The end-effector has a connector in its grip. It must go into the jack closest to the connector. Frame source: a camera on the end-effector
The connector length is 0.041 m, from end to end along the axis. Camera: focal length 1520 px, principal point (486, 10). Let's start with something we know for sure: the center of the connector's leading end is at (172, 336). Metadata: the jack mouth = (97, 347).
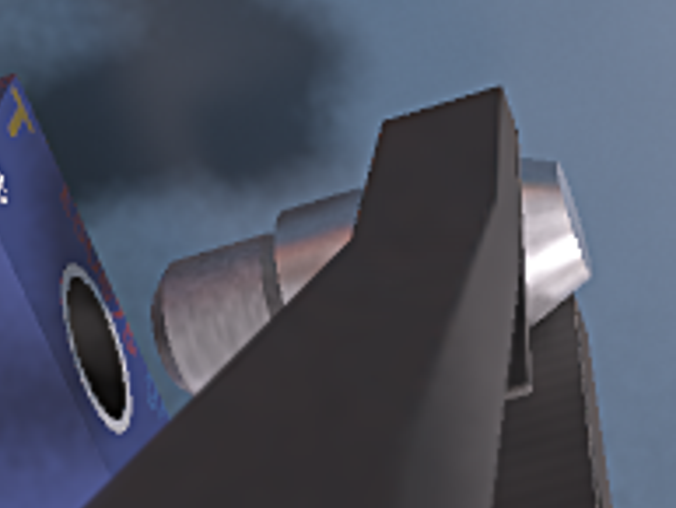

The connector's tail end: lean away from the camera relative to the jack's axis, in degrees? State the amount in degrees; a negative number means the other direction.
-7

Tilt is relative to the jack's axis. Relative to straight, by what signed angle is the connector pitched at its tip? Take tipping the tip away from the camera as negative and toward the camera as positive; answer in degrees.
-7°
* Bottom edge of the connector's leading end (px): (185, 386)
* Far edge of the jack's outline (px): (115, 341)
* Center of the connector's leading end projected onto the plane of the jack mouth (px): (104, 361)
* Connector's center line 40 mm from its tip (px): (566, 221)
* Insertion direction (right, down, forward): [-0.94, 0.33, -0.04]

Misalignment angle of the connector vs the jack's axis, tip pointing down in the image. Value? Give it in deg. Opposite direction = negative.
-3
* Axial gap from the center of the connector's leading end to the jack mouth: 7.0 mm
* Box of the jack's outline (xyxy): [66, 276, 125, 420]

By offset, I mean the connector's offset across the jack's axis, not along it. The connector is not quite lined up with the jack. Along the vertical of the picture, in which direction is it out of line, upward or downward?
Downward
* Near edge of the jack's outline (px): (76, 354)
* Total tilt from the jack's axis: 8°
